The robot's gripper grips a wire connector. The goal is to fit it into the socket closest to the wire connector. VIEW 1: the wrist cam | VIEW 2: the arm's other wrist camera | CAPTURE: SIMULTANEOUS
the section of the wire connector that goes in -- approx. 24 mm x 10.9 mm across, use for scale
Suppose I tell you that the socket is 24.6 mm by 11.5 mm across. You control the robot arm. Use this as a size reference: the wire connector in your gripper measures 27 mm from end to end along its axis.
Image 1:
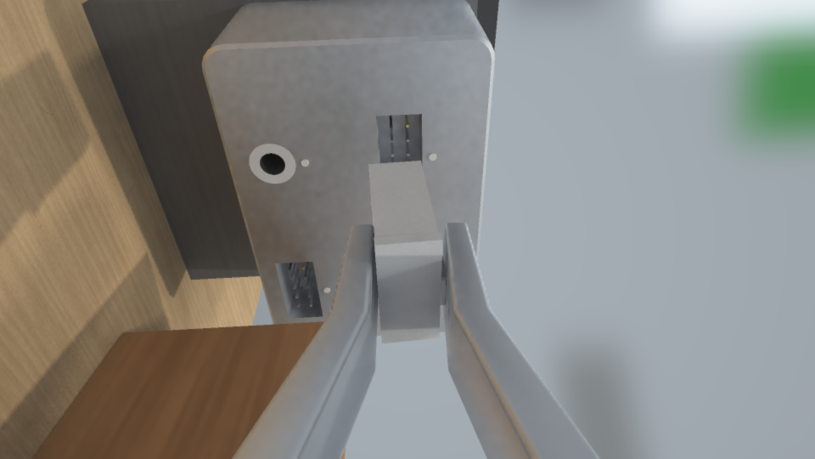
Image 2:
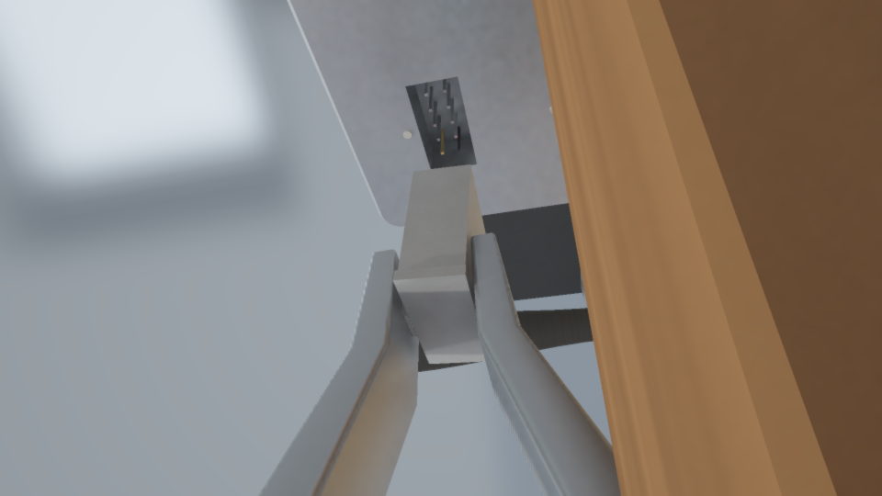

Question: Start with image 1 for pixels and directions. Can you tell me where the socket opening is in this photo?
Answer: (400, 158)
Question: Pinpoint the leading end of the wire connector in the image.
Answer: (396, 208)
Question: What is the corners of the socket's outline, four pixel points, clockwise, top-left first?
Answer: (376, 116), (421, 113), (422, 195), (381, 197)
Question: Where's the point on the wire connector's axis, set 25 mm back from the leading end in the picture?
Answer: (408, 288)
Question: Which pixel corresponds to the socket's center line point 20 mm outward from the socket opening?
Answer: (404, 200)
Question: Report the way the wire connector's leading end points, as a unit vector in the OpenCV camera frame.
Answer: [-0.11, -0.63, 0.77]
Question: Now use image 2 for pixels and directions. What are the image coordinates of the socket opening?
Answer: (443, 127)
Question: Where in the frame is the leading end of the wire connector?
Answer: (454, 212)
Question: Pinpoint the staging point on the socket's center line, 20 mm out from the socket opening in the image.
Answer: (442, 186)
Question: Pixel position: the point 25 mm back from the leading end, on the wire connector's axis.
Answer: (446, 314)
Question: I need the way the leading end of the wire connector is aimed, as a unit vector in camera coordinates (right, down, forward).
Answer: [0.07, -0.75, 0.66]
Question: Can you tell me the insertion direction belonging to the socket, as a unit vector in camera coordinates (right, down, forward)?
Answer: [0.01, -0.76, 0.65]
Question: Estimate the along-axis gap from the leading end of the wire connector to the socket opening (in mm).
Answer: 25.8 mm
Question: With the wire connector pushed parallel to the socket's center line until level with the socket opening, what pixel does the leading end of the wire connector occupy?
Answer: (453, 133)
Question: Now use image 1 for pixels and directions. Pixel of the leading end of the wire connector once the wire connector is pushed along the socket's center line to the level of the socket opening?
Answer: (393, 151)
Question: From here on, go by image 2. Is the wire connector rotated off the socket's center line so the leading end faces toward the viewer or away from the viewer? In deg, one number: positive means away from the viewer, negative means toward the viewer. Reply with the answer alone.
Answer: 0
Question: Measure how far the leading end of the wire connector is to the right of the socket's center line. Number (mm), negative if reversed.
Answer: +2.3
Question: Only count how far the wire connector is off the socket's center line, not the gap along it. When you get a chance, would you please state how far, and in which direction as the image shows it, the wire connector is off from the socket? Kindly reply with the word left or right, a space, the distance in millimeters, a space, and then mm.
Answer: right 2.3 mm
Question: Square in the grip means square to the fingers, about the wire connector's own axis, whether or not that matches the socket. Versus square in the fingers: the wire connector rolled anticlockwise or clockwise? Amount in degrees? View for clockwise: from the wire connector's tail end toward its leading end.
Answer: 0°
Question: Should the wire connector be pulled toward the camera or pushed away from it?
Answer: pulled
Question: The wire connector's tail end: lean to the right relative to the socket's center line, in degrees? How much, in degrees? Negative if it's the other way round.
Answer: -3
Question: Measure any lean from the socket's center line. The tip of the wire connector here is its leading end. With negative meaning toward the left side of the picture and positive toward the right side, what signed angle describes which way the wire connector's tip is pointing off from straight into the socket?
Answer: +3°
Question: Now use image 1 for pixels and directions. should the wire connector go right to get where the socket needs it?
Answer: yes
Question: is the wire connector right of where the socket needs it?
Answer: no
